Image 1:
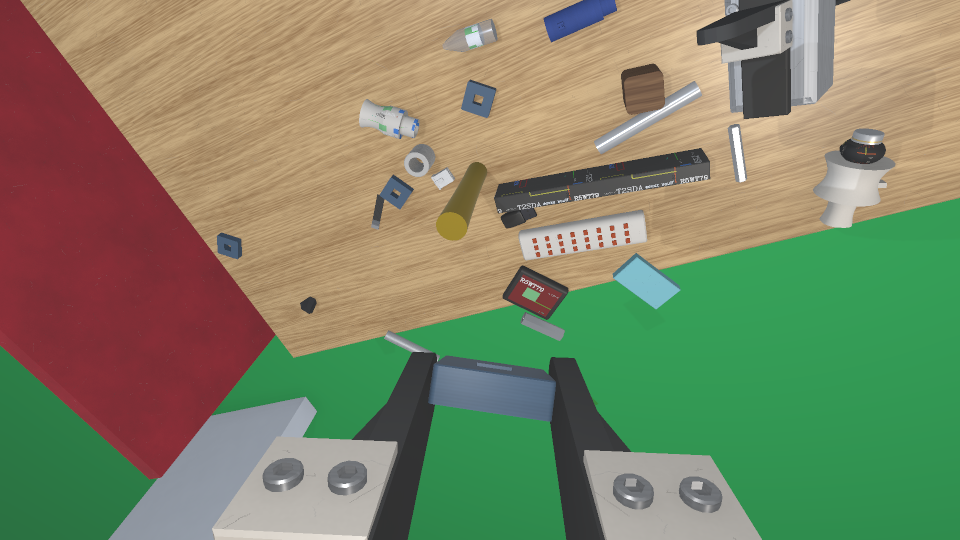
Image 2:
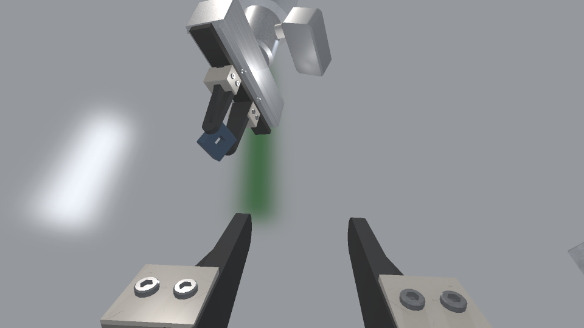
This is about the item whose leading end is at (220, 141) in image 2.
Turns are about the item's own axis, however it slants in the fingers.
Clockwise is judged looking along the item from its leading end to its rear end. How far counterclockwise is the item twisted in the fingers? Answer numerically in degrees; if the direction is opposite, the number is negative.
0
